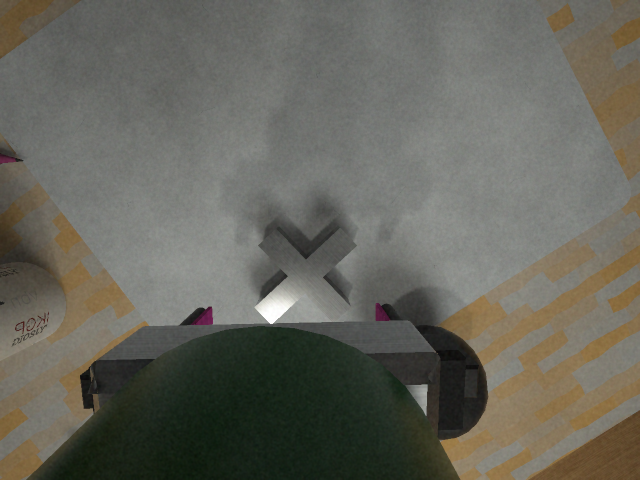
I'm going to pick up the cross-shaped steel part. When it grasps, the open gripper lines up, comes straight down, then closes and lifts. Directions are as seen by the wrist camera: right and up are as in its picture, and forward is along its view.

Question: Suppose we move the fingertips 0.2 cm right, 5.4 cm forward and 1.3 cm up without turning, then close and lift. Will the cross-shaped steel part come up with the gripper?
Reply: Yes

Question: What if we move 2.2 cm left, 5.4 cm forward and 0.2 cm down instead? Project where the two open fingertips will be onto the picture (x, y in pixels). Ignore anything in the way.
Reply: (209, 299) and (331, 296)

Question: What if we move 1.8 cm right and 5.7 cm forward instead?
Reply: (265, 295) and (385, 293)

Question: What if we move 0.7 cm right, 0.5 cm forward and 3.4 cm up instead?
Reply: (229, 252) and (386, 249)

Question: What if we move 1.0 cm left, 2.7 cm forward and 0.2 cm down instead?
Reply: (212, 307) and (351, 304)
